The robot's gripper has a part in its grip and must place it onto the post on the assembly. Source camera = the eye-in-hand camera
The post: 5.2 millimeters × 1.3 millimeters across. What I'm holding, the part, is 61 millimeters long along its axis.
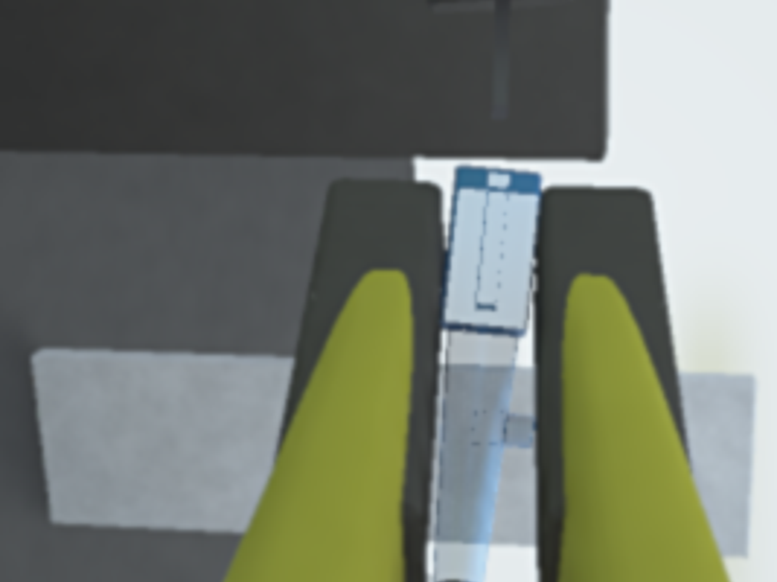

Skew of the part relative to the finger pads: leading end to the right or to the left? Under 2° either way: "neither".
Right
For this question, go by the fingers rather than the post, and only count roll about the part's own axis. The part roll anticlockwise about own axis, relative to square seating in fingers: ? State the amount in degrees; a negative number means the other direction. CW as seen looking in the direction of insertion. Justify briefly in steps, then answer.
Across its leading end, its midline runs from (456, 176) to (540, 184)
Square in the fingers, that would run from (456, 176) to (540, 185)
So it's rolled about 0°
Answer: 0
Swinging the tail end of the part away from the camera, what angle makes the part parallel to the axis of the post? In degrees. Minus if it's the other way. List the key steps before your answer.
Leading end at (498, 180)
30 mm back along its center line: (461, 544)
If it were straight, that would be at (489, 545)
The difference has a component of 0.5 px nearer to the camera
At about 1.42 px/mm, that's 0.5 / 1.42 = 0.4 mm
Its tail end leans asin(0.4 / 30) = 1° that way, so its leading end points further from the camera
Answer: 1
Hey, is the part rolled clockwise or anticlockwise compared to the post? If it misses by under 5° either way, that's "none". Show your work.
Across its leading end, its midline runs from (456, 176) to (540, 184)
Matched to the post, that would run from (456, 176) to (540, 185)
So it's rolled about 0°
Answer: none
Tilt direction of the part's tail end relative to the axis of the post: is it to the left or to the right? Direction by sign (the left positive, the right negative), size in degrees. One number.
4
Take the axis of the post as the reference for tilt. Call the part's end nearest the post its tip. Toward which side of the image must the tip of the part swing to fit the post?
Left
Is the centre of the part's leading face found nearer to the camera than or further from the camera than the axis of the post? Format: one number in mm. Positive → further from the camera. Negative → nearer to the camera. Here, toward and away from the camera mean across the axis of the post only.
-1.3
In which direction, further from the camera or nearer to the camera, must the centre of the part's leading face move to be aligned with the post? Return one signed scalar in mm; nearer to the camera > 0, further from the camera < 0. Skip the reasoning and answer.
-1.3
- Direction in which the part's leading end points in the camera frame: [0.09, -0.99, 0.13]
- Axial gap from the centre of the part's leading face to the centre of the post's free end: 6.2 mm
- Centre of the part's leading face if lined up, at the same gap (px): (498, 183)
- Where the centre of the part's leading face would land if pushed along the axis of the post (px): (500, 108)
